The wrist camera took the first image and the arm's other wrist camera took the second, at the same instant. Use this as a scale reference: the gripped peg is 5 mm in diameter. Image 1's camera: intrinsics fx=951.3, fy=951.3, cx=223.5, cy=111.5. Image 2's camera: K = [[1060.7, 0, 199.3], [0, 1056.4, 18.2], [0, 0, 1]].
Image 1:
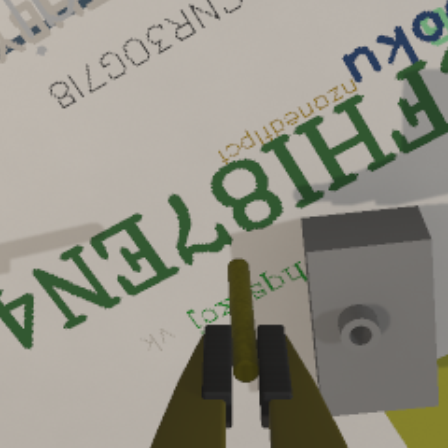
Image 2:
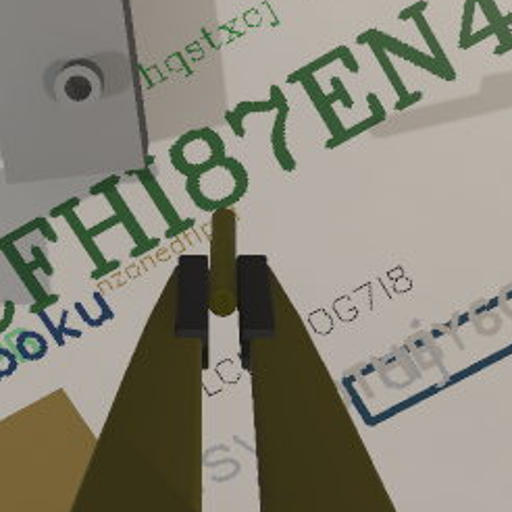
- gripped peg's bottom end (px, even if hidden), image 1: (238, 266)
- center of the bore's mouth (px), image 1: (360, 335)
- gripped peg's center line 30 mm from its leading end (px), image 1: (244, 345)
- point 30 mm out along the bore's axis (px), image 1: (379, 416)
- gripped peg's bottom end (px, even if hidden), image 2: (223, 218)
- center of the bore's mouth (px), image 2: (77, 88)
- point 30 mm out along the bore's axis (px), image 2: (59, 130)
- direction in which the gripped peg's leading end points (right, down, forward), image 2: [0.03, -0.20, 0.98]
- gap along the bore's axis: 9.3 mm
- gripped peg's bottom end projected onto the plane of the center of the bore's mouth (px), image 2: (222, 201)
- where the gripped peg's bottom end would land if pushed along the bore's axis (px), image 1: (237, 246)

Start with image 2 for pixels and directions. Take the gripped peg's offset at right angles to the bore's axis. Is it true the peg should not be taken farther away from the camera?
Yes

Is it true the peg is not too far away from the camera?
No

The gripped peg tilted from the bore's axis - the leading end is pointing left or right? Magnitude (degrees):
right, 1.3 degrees
